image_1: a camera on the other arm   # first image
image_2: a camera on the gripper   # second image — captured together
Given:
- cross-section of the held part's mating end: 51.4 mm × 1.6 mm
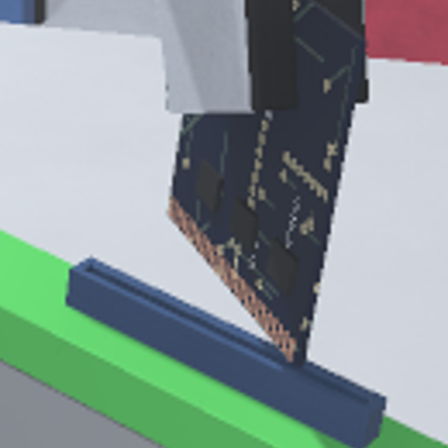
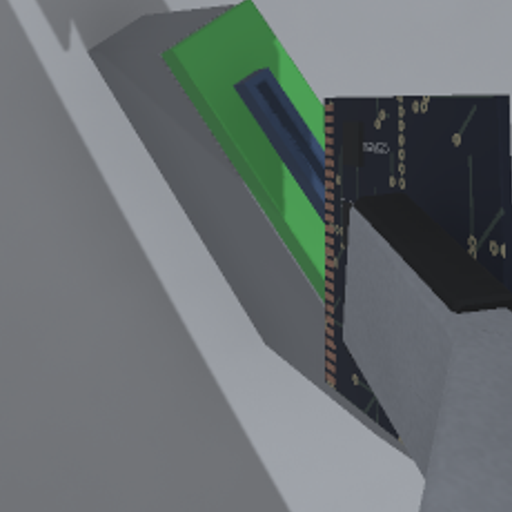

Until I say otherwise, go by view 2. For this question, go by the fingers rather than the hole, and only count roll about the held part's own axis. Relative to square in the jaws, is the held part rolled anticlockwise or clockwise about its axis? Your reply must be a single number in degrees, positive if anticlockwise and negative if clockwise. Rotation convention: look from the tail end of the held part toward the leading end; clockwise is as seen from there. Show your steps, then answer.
Across its leading end, its midline runs from (327, 101) to (329, 378)
Square in the fingers, that would run from (310, 101) to (347, 377)
So it's rolled about 8° clockwise
Final answer: -8
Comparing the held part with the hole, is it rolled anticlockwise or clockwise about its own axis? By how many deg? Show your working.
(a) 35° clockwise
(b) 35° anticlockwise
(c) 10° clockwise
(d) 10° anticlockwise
Across its leading end, its midline runs from (327, 101) to (329, 378)
Matched to the hole, that would run from (253, 122) to (404, 354)
So it's rolled about 35° clockwise
Final answer: a
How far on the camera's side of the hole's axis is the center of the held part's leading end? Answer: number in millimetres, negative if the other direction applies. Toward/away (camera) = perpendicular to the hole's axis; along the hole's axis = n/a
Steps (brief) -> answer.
View 2: leading end at (328, 236), hole at (338, 197)
View 1: leading end at (230, 285), hole at (221, 330)
Let g be the gap along the axis, d the offset away from view 2's camera, and s the offset downward in view 2
s ≈ 7.5 mm
In view 2 it looks -1.2 mm out along the axis: 0.43 g + 0.9 d - 0.05 s = -1.2
In view 1 it looks 7.3 mm out along the axis: 0.86 g - 0.17 d + 0.48 s = 7.3
Solving: g = 3.8 mm, d = -2.7 mm
Final answer: 2.7
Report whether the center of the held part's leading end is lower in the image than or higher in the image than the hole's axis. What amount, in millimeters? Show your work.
Leading end at (328, 236), hole at (338, 197)
Gap along the axis ≈ 3.7 mm
Pushed straight in, it lands at (320, 234)
Its miss has a component of 40.2 px toward the bottom of the picture
Scale that way ≈ 5.34 px/mm
Offset = 40.2 / 5.34 = 7.5 mm
Final answer: lower, 7.5 mm
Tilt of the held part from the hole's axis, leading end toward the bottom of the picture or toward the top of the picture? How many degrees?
up, 3°
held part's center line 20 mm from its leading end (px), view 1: (249, 172)
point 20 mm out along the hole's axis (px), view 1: (242, 219)
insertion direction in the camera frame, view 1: [-0.10, 0.90, 0.42]
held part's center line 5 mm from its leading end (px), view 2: (340, 241)
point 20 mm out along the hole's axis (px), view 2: (392, 204)
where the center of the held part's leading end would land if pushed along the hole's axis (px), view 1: (226, 305)
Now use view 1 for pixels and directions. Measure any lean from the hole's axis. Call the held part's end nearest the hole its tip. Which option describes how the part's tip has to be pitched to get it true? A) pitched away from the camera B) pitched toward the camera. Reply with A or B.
A
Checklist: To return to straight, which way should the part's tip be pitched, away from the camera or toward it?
The tip should be pitched 3° away from the camera.
